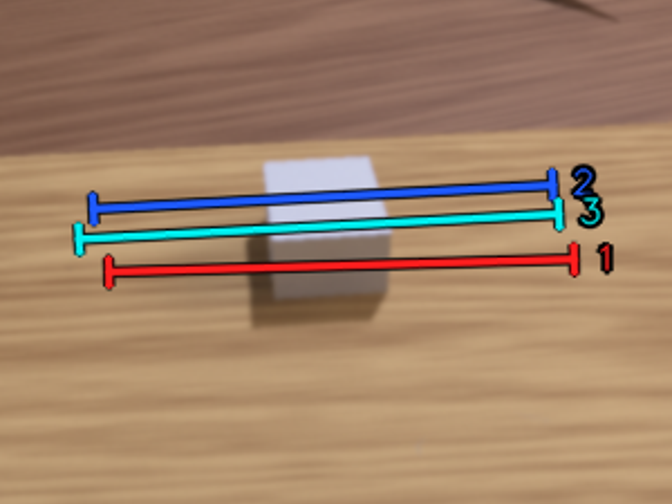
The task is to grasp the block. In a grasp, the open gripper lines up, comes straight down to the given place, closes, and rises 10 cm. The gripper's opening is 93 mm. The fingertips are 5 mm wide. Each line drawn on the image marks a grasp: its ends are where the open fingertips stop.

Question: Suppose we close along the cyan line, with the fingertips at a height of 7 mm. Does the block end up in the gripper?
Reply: Yes
